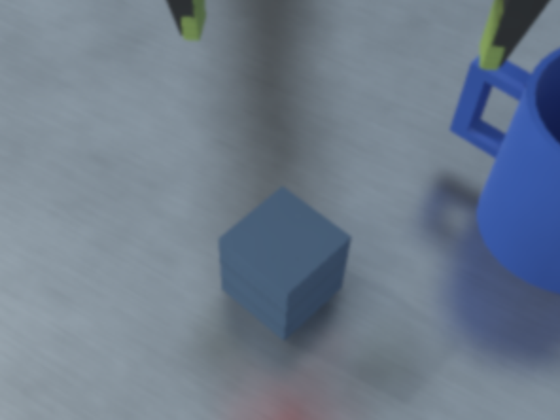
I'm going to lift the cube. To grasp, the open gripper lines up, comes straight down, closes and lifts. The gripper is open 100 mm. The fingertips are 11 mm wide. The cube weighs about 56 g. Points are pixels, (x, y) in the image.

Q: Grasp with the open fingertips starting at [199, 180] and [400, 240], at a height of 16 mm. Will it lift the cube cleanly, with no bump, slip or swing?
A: No
